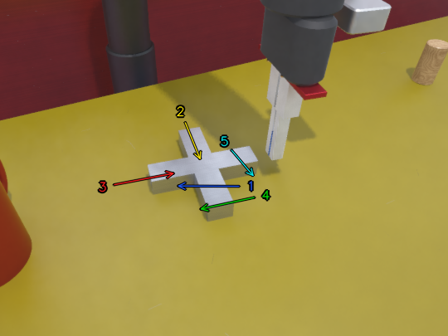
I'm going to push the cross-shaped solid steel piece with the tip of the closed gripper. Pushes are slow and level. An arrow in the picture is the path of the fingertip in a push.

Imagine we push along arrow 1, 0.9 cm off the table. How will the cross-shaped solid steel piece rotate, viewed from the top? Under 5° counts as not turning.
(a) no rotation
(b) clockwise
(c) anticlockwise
b

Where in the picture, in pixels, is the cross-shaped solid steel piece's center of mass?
(203, 169)

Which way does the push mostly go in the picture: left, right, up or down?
left

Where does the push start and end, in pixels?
From (239, 186) to (178, 185)
